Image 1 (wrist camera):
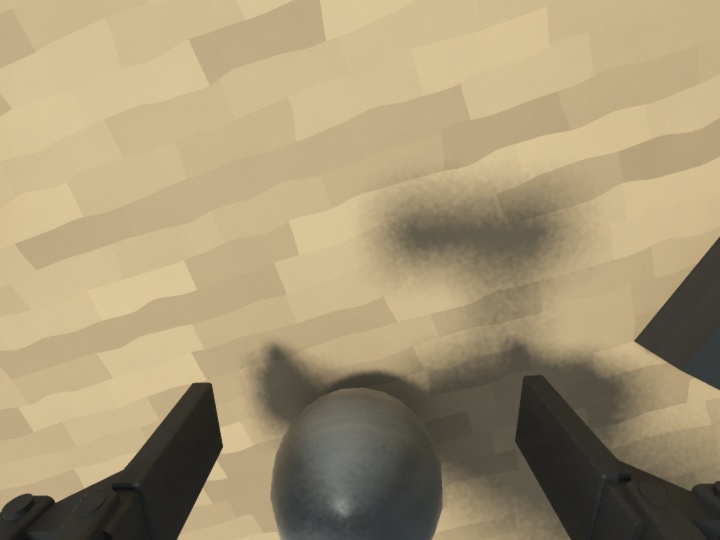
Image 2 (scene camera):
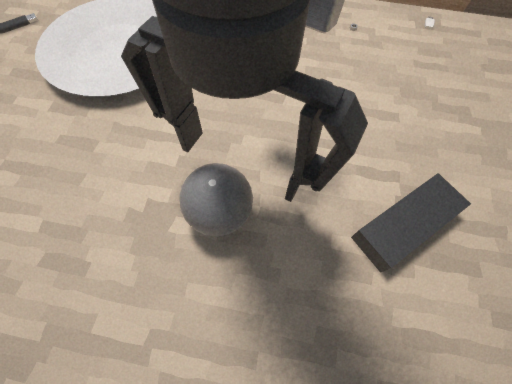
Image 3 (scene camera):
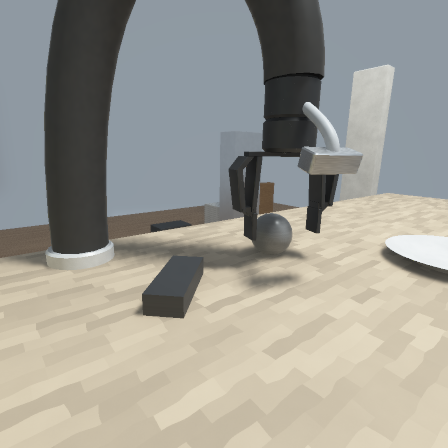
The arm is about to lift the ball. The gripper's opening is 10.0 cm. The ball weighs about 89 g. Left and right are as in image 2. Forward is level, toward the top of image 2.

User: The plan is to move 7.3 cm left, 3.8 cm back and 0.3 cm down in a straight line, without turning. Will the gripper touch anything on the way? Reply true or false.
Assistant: true
